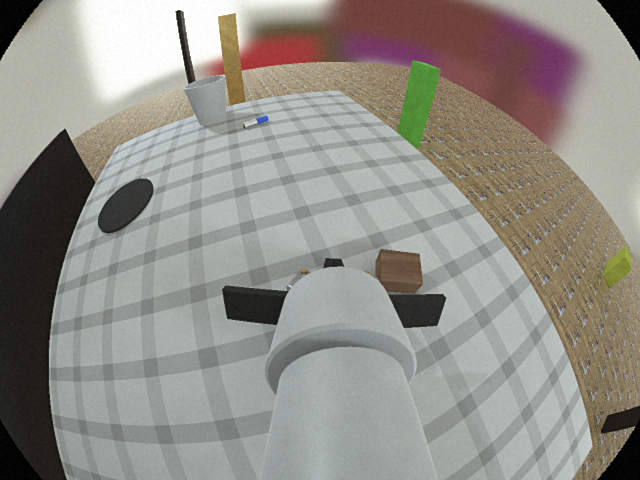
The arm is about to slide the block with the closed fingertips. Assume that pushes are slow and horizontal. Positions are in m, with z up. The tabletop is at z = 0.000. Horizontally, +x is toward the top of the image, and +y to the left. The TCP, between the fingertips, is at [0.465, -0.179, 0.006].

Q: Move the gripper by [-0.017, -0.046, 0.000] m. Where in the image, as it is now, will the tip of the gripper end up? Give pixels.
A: [393, 285]

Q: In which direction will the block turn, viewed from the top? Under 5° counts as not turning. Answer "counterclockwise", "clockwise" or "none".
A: counterclockwise

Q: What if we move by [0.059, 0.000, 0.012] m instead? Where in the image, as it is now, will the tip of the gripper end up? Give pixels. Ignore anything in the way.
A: [331, 201]
